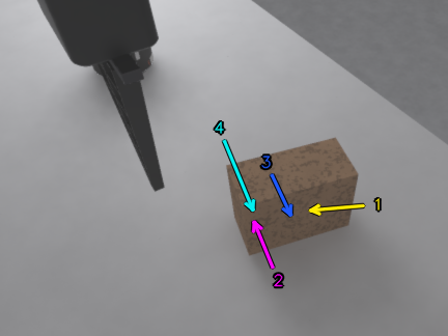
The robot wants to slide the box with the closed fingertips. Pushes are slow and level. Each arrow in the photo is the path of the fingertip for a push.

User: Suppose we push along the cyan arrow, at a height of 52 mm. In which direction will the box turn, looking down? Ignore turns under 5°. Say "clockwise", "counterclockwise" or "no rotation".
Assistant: counterclockwise

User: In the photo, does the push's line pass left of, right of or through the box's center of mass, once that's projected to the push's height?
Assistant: Left of it

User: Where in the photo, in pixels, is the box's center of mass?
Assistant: (291, 197)
